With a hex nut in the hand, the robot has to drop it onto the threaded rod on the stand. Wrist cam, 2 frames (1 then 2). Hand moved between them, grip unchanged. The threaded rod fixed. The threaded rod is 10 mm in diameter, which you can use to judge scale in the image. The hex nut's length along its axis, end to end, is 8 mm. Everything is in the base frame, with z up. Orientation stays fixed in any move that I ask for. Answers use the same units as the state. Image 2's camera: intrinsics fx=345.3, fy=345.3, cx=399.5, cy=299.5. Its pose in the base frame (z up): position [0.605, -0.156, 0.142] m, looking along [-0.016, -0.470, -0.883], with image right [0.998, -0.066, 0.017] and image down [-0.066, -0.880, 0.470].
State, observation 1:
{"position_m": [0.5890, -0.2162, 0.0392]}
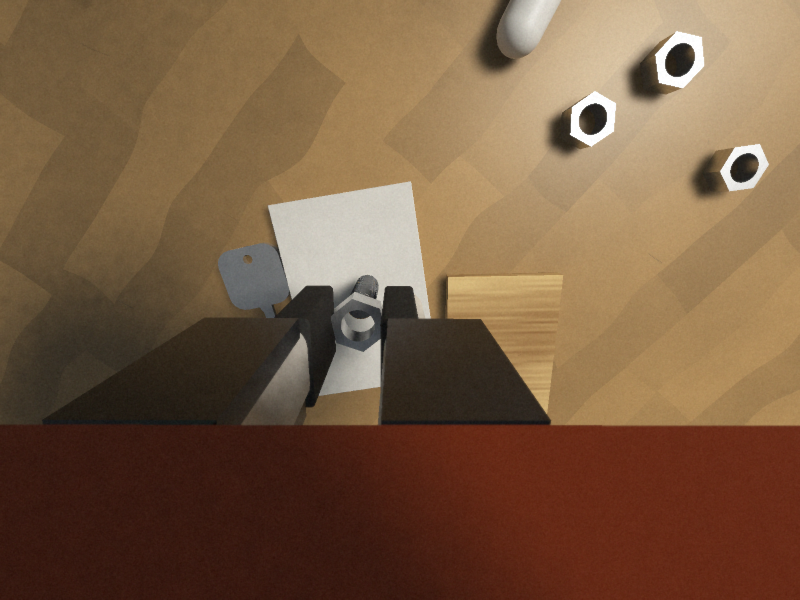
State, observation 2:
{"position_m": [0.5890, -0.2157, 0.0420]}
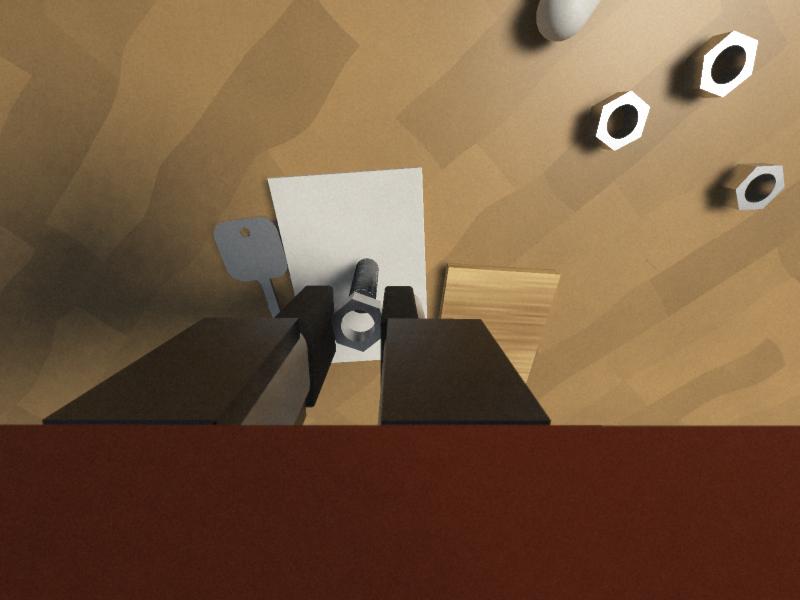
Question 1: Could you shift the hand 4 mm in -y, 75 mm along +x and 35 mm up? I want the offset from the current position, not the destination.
[0.0750, -0.0040, 0.0350]

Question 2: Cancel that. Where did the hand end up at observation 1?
[0.5890, -0.2162, 0.0392]
